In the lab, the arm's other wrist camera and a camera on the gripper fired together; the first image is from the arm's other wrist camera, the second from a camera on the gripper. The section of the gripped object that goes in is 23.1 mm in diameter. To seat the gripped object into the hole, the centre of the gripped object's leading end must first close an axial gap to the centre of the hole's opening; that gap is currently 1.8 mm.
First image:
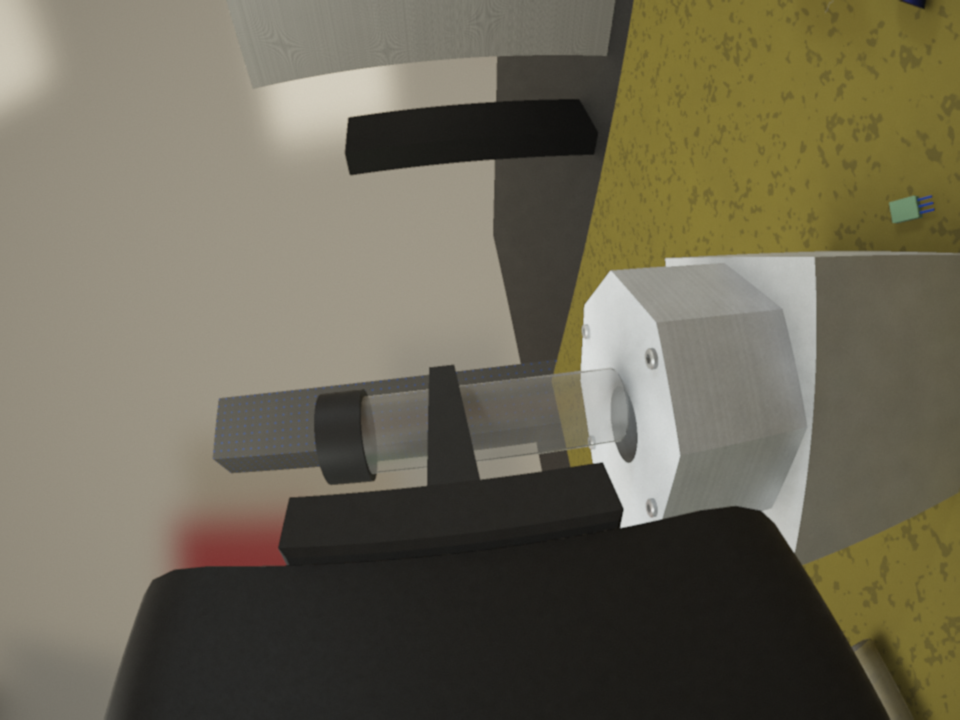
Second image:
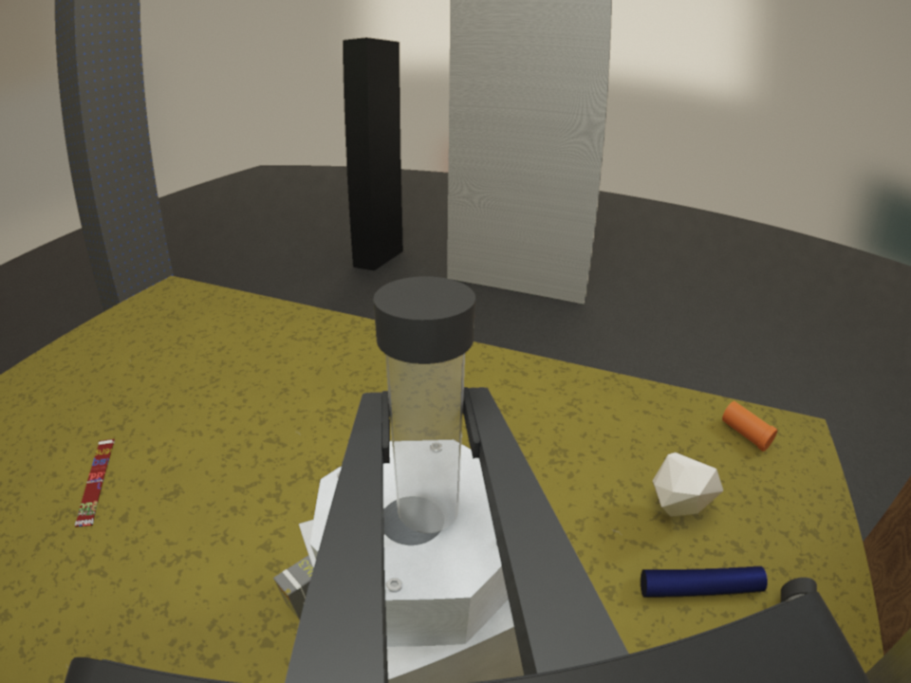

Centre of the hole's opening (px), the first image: [623, 424]
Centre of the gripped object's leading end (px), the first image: [617, 404]
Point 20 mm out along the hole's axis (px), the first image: [562, 434]
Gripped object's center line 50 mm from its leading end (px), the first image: [455, 425]
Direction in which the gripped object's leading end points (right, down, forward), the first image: [0.99, -0.12, 0.05]
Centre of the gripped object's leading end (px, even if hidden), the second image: [428, 510]
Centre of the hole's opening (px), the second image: [411, 519]
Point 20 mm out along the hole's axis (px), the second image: [409, 485]
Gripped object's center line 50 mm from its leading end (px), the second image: [426, 409]
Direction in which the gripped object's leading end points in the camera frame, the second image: [-0.01, 0.87, 0.50]
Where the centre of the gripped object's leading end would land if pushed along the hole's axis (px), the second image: [428, 513]
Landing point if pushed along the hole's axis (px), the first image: [622, 403]

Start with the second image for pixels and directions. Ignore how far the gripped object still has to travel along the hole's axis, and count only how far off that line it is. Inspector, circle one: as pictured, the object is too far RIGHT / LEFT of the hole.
Right

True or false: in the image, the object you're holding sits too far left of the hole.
False

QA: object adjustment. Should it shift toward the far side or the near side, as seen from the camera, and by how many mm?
Near side, 2.8 mm

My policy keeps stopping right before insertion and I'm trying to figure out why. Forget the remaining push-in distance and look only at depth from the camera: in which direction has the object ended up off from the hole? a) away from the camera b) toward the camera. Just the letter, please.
a

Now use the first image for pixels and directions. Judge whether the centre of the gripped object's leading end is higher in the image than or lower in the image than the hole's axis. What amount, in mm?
Higher, 6.7 mm

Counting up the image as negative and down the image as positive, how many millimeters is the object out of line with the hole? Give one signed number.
-6.7 mm
